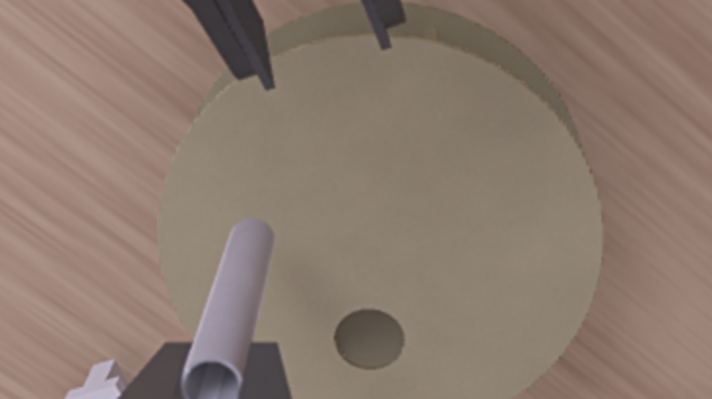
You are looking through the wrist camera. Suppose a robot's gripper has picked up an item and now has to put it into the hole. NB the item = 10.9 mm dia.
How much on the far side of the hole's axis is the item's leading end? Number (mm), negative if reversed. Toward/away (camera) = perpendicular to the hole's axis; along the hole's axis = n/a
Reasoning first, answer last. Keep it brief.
Leading end at (252, 239), hole at (369, 339)
Gap along the axis ≈ 15.8 mm
Pushed straight in, it lands at (260, 212)
Its miss has a component of 106.1 px toward the camera
Scale that way ≈ 3.39 px/mm
Offset = 106.1 / 3.39 = 31.3 mm
So: -31.3
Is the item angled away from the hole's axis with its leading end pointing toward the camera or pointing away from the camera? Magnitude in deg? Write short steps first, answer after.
Leading end at (252, 239)
50 mm back along its center line: (229, 321)
If it were straight, that would be at (218, 348)
The difference has a component of 27.8 px toward the camera
At about 4.26 px/mm, that's 27.8 / 4.26 = 6.5 mm
Its tail end leans asin(6.5 / 50) = 7° that way, so its leading end points away from the camera
So: 7° away
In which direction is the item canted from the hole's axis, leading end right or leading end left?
left
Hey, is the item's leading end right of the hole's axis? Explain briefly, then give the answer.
Leading end at (252, 239), hole at (369, 339)
Gap along the axis ≈ 15.8 mm
Pushed straight in, it lands at (260, 212)
Its miss has a component of 129.5 px left
Scale that way ≈ 3.86 px/mm
Offset = 129.5 / 3.86 = 33.5 mm
So: no
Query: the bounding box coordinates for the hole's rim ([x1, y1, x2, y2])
[334, 308, 404, 369]
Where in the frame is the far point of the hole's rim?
(363, 369)
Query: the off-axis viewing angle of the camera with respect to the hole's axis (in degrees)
31
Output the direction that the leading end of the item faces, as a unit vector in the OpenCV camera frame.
[0.00, -0.31, 0.95]
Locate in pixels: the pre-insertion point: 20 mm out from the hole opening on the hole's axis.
(365, 381)
